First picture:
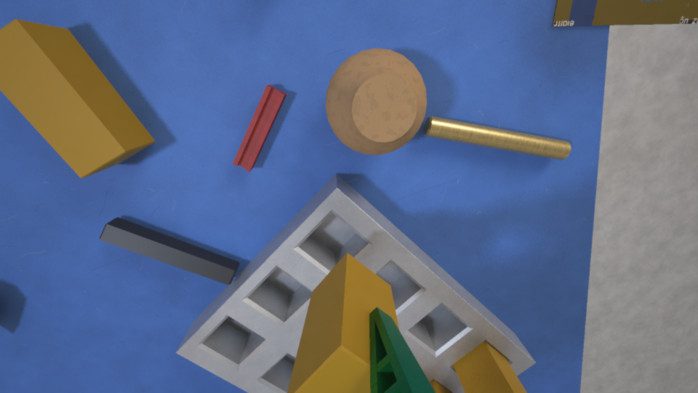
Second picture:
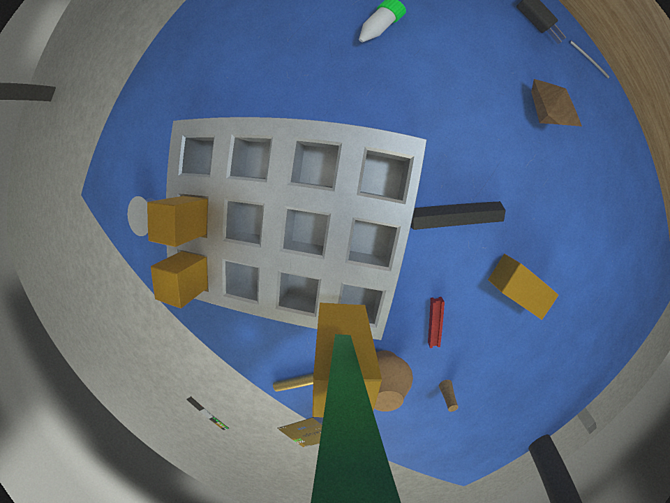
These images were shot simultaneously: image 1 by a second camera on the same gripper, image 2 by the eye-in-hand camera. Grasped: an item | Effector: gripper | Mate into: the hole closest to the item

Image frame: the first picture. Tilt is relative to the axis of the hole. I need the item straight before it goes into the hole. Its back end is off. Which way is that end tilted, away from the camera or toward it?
Toward the camera.
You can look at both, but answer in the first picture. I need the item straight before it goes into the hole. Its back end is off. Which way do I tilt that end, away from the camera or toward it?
Away from the camera.
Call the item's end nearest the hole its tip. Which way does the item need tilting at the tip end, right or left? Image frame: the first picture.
Left
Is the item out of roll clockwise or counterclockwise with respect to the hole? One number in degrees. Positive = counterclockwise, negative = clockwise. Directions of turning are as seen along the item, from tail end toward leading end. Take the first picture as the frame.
+4
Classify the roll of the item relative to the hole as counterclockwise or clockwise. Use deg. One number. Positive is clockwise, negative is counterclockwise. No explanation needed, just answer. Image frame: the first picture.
-4
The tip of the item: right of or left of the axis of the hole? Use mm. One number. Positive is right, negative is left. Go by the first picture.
+8
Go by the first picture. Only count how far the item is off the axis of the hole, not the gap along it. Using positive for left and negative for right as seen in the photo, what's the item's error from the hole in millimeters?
-8 mm
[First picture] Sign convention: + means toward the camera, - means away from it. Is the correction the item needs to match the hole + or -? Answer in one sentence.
The correction is +.
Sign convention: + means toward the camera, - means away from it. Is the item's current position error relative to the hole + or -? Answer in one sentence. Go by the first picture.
The error is -.
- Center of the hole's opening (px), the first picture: [333, 246]
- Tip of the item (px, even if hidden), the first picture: [351, 287]
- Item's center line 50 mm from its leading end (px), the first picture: [348, 365]
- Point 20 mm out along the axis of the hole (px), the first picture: [334, 266]
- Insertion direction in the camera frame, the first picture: [-0.07, -0.37, 0.93]
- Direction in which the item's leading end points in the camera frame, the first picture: [0.01, -0.28, 0.96]
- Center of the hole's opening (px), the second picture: [359, 306]
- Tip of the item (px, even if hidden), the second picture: [340, 322]
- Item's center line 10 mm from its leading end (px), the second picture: [341, 331]
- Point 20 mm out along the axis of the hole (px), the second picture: [359, 320]
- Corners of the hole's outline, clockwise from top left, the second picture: [343, 285], [383, 292], [374, 325], [337, 319]
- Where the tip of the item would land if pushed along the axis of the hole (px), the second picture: [343, 302]
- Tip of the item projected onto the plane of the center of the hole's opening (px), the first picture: [348, 259]
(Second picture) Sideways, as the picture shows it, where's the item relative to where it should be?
Too far left
